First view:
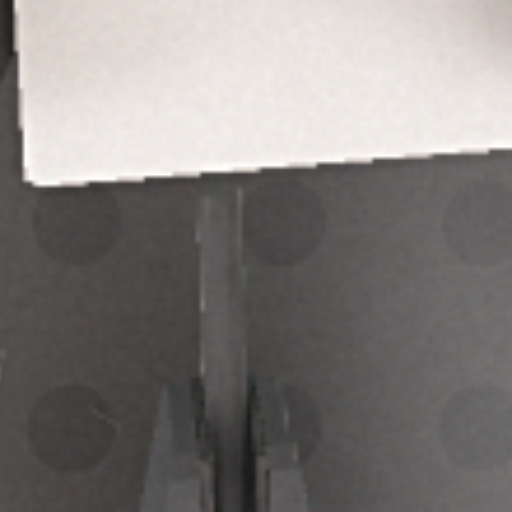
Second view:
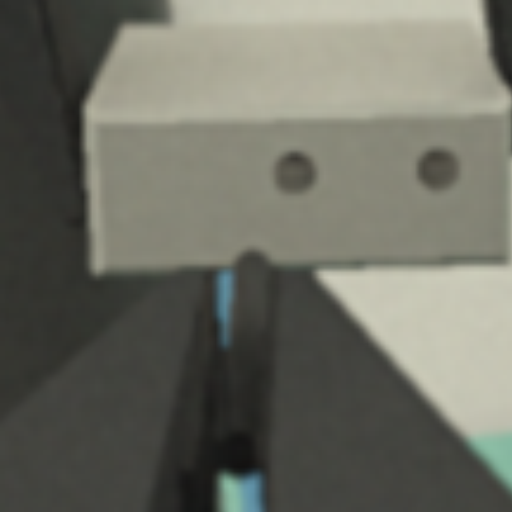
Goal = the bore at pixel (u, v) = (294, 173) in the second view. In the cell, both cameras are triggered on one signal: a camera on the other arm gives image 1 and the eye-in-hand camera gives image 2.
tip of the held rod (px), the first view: [219, 188]
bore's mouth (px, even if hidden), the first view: [272, 139]
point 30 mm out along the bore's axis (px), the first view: [279, 431]
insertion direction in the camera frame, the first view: [-0.01, -0.98, -0.22]
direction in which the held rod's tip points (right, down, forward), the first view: [-0.01, -0.98, -0.22]
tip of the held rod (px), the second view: [252, 268]
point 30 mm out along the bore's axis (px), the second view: [294, 265]
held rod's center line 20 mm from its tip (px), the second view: [247, 339]
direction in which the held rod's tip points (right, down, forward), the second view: [-0.04, -0.27, 0.96]
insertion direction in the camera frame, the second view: [-0.04, -0.27, 0.96]
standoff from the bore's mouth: 8.0 mm
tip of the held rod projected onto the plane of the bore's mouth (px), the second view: [254, 244]
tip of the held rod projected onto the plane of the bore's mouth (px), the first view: [216, 111]

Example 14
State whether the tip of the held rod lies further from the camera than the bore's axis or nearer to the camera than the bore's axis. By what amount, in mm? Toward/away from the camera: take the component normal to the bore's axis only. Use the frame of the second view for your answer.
8.1 mm further

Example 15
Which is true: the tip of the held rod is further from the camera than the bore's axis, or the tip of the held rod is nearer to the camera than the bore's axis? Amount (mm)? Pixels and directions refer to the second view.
8.1 mm further

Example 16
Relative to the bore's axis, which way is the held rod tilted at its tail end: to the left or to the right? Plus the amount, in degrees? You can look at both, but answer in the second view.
0°
